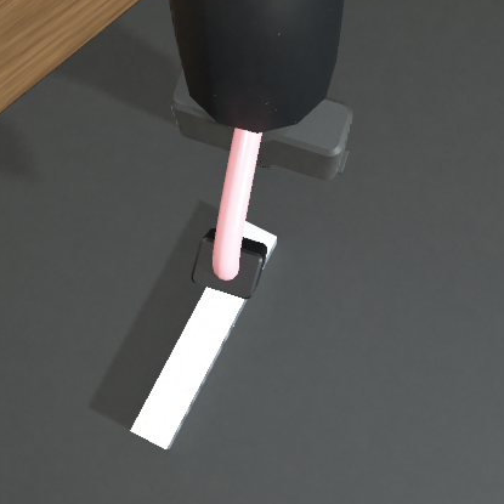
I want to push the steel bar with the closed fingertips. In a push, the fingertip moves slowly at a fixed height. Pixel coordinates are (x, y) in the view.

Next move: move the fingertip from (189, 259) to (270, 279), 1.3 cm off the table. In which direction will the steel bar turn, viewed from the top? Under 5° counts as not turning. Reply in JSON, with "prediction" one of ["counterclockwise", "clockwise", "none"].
{"prediction": "clockwise"}

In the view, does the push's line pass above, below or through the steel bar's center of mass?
Above it

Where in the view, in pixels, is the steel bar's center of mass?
(206, 333)

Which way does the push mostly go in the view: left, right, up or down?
right
